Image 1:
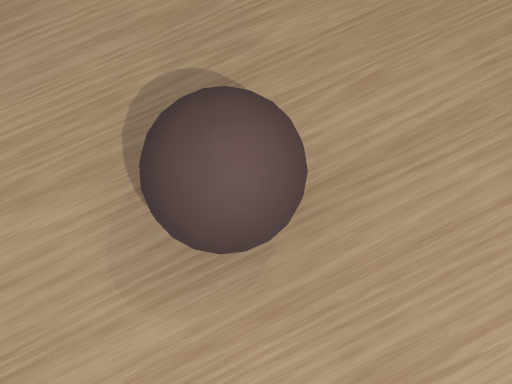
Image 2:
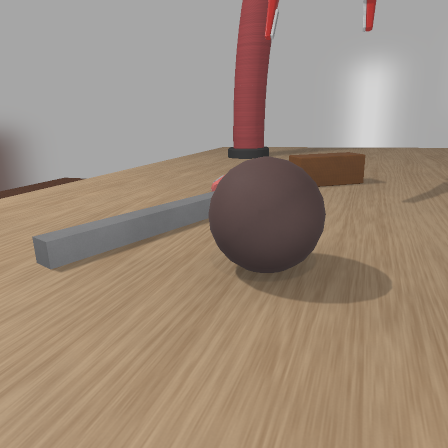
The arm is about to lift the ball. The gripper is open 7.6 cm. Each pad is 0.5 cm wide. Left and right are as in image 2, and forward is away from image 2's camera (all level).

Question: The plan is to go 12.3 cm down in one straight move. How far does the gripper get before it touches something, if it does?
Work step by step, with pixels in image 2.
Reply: Path of the gripper's tip: [316, 33] to [310, 173]
Height above the table: 15.4 cm to 3.2 cm
Nothing is in the way.
Answer: All the way
